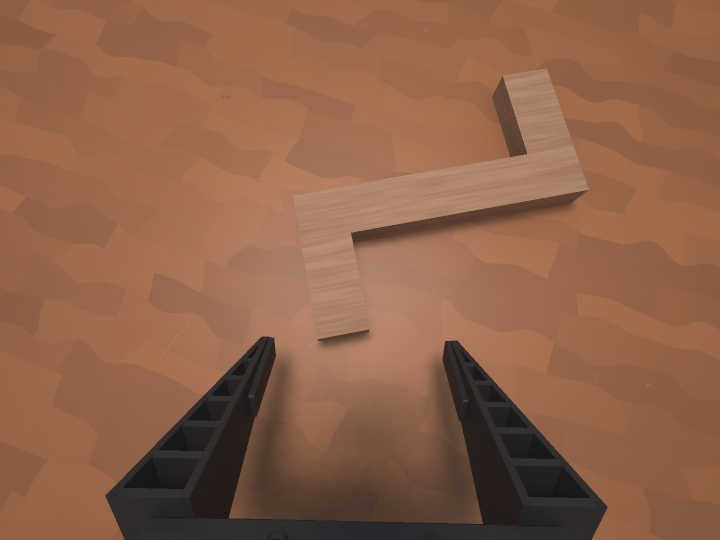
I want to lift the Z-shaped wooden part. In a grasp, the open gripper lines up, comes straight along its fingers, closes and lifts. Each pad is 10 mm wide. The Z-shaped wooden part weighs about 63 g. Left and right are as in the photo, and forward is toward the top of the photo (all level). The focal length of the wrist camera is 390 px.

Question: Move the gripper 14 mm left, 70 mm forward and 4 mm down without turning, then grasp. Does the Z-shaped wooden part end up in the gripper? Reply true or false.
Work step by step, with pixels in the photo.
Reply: Open fingertips: (255, 194) and (404, 197)
Their height above the table: 30 mm
Way in: clear.
Between the pads: nothing. They close 12 mm short of it.
Answer: false
